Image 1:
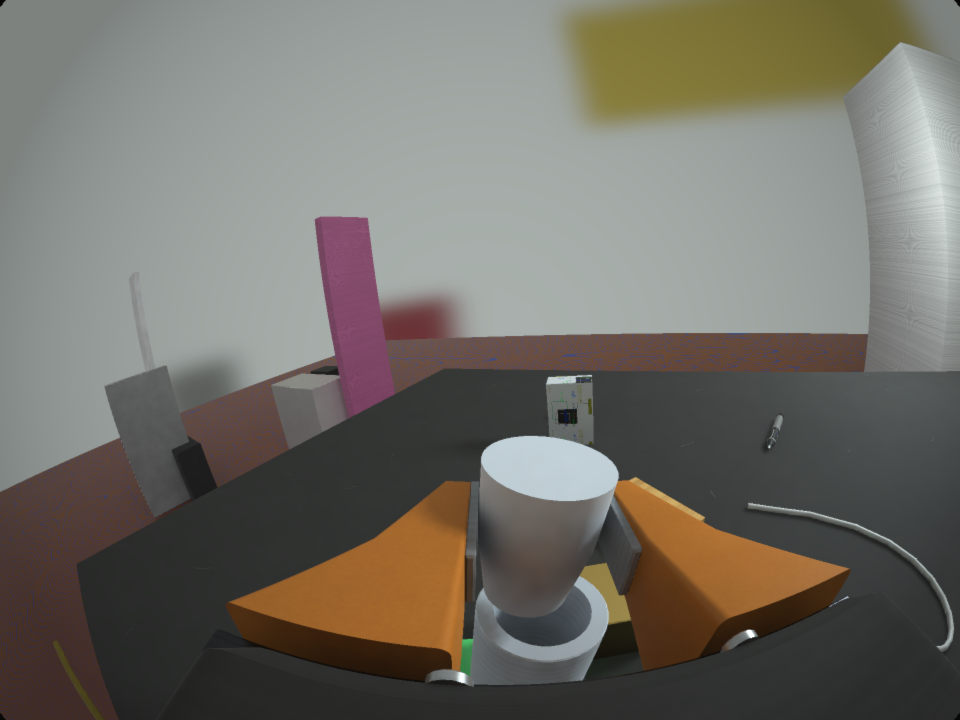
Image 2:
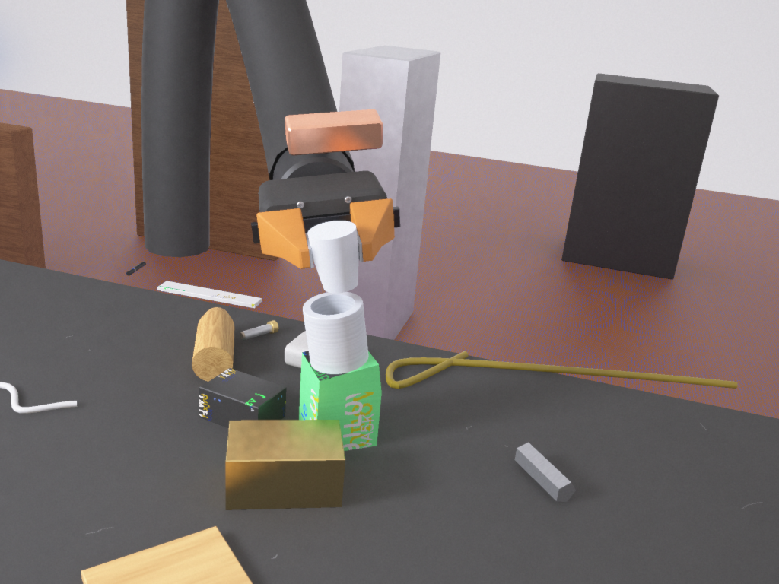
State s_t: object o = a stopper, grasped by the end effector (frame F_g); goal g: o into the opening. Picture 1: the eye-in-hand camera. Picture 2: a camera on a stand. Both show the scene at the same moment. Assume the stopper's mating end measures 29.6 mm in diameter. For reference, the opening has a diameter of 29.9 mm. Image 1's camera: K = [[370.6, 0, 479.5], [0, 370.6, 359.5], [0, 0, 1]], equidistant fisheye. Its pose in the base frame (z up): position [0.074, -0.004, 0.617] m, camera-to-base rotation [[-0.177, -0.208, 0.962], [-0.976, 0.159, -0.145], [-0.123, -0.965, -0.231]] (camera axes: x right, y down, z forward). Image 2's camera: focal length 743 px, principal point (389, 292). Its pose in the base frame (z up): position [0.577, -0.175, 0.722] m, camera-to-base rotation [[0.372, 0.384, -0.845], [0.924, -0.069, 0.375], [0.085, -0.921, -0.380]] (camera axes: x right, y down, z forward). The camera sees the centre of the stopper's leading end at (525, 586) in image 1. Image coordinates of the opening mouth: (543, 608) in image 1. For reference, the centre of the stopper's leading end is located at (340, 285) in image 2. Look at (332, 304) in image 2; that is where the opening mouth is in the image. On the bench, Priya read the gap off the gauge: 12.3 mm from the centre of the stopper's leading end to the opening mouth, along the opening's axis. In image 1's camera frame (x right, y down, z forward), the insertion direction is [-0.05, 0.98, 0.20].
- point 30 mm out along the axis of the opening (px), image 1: (559, 534)
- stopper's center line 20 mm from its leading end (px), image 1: (537, 532)
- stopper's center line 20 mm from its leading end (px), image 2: (336, 258)
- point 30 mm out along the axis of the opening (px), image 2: (327, 263)
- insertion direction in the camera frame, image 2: [0.08, 0.89, 0.44]
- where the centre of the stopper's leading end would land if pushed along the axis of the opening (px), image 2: (342, 301)
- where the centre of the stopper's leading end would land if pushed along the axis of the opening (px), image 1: (520, 613)
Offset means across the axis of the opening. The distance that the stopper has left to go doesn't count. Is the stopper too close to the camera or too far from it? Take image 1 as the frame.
Too close
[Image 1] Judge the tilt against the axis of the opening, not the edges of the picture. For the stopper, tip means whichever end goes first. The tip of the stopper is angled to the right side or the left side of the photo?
It is angled to the left side.
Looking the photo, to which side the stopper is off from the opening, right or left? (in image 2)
Right
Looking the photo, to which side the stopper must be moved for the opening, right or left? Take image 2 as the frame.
Left
